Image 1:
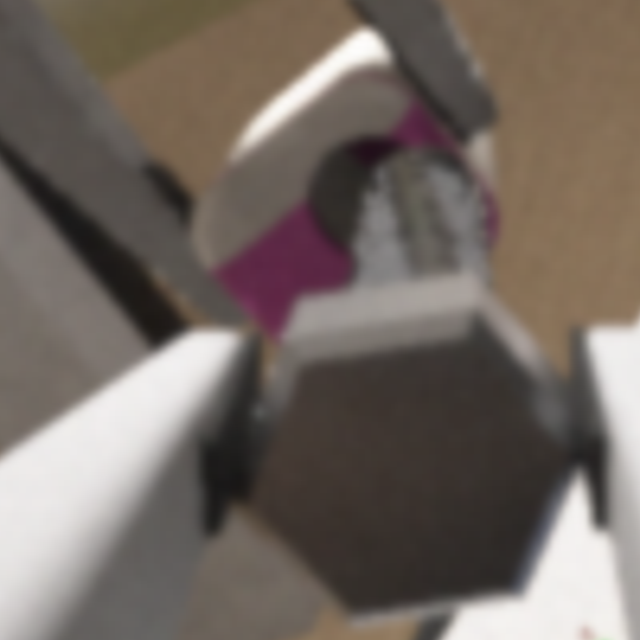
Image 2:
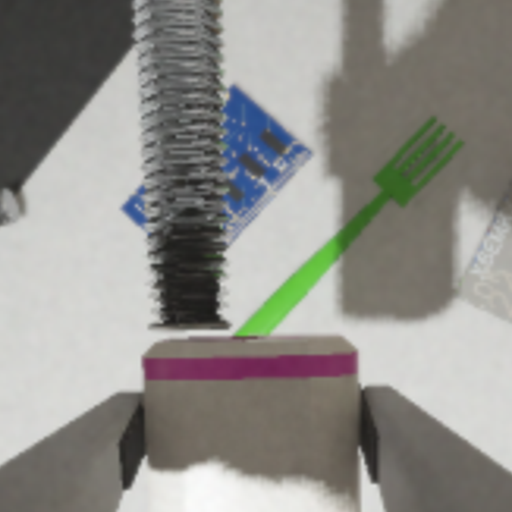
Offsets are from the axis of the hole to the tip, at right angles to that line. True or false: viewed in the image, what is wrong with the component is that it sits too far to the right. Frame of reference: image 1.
True
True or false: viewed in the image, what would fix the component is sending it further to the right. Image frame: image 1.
False
